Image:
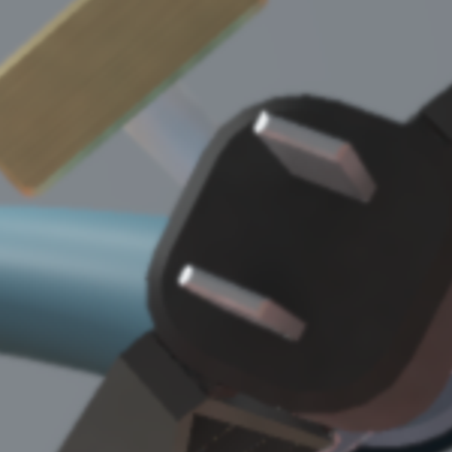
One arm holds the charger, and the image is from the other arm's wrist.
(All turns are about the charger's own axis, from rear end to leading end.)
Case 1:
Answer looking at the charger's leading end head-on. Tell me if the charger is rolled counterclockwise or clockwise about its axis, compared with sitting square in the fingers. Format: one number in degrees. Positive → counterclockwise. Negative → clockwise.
+23.8
